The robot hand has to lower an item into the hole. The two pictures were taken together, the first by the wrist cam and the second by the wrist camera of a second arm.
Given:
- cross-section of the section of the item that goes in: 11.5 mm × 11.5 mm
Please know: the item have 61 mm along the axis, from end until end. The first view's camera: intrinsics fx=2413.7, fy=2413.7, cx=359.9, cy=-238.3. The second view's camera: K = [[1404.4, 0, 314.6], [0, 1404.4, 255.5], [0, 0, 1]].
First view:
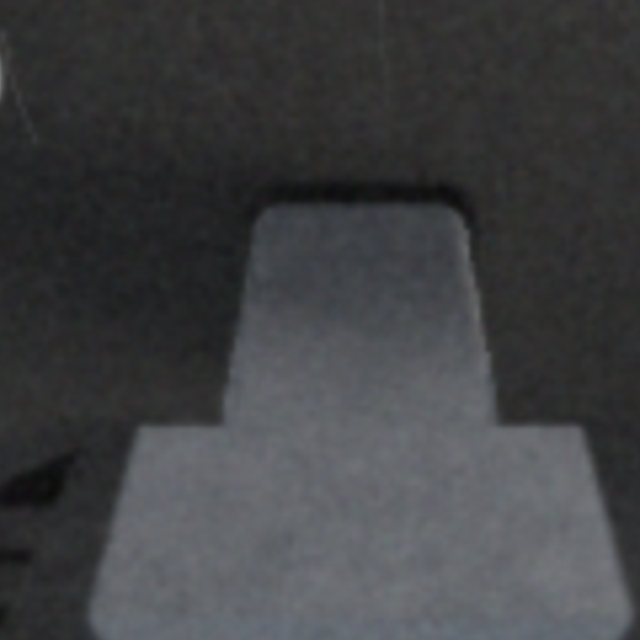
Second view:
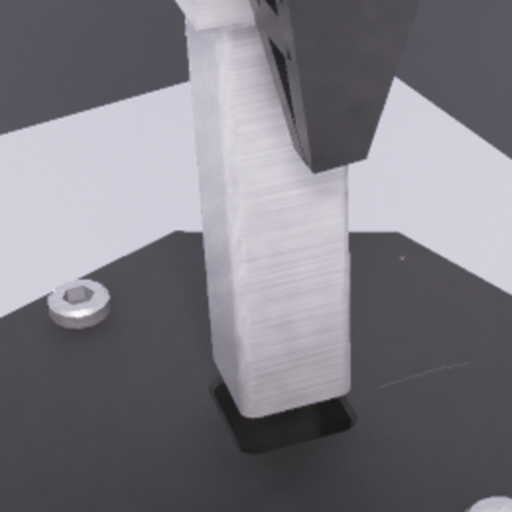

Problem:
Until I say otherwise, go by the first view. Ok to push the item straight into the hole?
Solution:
Yes. It's lined up and straight, so slide it straight in.
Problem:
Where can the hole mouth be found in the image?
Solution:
[361, 290]
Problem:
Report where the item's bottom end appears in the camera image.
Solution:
[359, 309]
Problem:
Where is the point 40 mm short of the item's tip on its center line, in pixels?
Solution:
[360, 611]
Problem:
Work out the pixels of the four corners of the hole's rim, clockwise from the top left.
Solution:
[256, 187], [466, 187], [466, 393], [257, 393]
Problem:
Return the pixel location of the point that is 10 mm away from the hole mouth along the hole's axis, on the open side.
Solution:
[361, 343]
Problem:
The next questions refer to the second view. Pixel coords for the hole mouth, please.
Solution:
[281, 402]
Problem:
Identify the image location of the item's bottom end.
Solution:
[280, 371]
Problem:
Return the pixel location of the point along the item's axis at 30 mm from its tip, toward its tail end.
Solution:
[268, 108]
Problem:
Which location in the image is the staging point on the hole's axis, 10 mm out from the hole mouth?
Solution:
[278, 324]
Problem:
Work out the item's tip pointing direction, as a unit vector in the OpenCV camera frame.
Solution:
[0.02, 0.82, 0.57]
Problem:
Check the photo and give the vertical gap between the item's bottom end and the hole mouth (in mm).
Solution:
4 mm
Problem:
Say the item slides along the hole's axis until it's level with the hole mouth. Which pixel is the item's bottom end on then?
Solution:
[282, 401]
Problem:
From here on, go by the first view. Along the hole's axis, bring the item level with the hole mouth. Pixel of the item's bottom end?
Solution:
[359, 289]
